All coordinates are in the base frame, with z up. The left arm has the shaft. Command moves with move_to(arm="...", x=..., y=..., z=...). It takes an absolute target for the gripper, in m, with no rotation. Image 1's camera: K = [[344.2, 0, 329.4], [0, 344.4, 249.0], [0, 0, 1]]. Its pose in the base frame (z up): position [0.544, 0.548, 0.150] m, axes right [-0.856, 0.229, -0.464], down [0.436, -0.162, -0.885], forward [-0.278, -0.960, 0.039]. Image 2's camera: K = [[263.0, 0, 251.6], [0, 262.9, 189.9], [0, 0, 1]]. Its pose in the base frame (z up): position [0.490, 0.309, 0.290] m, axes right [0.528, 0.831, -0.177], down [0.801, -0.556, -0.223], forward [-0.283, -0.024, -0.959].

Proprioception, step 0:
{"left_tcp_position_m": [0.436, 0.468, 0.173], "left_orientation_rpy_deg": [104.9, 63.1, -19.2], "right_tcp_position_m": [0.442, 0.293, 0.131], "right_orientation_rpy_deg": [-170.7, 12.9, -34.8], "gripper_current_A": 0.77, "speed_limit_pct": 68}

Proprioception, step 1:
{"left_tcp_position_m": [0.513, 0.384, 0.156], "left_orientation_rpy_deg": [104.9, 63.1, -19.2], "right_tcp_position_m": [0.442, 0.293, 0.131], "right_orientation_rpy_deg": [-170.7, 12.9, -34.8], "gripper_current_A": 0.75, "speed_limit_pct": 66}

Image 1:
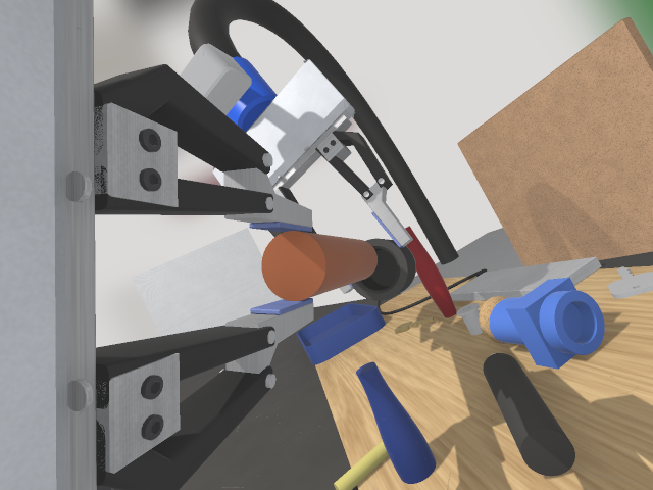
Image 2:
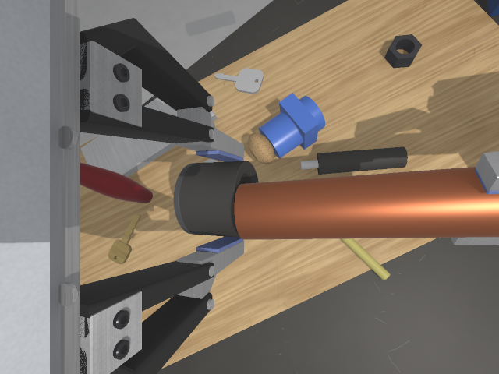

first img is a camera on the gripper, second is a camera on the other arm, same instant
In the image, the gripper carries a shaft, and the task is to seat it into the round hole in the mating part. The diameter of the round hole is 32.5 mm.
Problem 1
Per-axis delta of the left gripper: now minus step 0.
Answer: [0.077, -0.084, -0.017]
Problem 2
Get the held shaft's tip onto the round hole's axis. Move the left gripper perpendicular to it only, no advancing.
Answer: move_to(arm="left", x=0.506, y=0.391, z=0.143)
